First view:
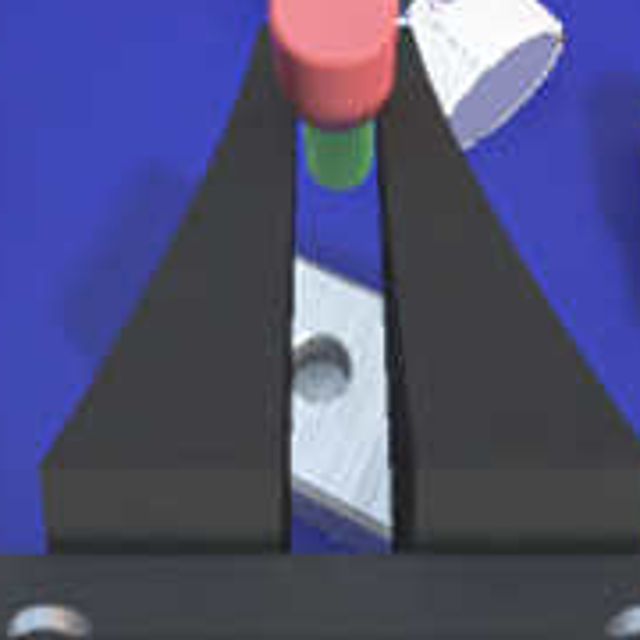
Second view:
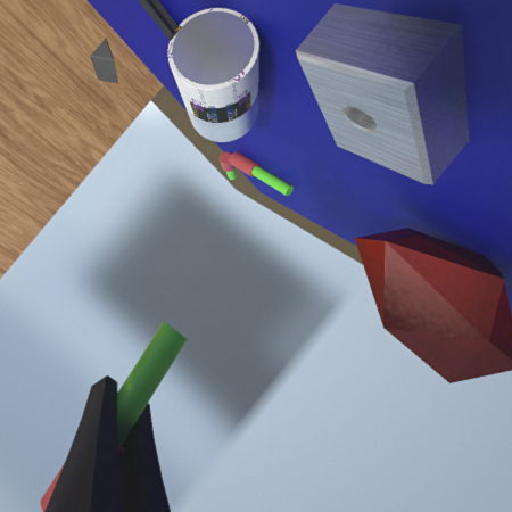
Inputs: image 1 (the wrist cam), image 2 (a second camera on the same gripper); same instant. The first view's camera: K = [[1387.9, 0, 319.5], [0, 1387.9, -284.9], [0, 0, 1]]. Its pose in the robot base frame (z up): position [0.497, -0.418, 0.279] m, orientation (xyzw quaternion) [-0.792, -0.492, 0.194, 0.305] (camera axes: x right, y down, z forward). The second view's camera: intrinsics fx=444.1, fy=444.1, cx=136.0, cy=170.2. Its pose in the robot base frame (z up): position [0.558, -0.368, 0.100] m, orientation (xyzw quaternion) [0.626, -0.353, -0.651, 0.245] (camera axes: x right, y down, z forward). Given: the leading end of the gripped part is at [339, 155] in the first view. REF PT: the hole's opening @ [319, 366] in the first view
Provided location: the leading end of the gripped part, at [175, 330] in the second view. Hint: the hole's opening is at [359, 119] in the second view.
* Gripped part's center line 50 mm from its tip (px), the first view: [332, 13]
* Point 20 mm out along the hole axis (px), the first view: [318, 322]
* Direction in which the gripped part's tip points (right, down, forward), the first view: [0.02, 0.52, 0.85]
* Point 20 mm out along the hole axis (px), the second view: [314, 173]
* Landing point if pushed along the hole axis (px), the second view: [354, 112]
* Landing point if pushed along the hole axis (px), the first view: [337, 370]
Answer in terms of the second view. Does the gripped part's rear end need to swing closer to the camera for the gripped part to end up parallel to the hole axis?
No
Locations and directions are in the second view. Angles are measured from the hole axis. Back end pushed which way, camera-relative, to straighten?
Away from the camera.
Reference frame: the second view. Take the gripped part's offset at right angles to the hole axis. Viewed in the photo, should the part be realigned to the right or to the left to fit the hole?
Right
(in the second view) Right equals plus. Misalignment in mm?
-2.1 mm
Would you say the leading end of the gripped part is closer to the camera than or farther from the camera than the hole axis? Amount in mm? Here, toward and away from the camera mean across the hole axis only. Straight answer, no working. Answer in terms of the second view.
Closer, 2.0 mm
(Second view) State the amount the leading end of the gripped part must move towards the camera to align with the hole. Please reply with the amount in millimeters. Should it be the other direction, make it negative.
-2.0
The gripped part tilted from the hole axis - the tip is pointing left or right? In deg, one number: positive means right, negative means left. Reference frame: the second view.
-7
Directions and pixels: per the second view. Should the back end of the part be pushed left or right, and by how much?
Left, 7°
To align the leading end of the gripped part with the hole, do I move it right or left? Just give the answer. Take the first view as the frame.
Left
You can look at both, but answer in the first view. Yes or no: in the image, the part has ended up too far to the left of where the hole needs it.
No
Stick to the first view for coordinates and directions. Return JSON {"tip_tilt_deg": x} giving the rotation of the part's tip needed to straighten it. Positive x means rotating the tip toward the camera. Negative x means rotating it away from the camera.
{"tip_tilt_deg": 11}
